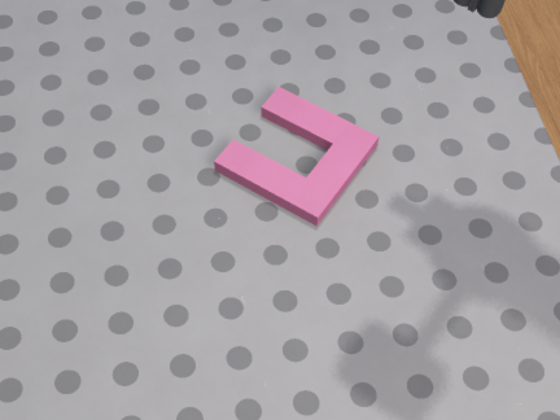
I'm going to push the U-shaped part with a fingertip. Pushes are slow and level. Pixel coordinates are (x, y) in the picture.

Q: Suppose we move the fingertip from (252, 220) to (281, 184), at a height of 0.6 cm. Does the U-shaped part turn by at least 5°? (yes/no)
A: no
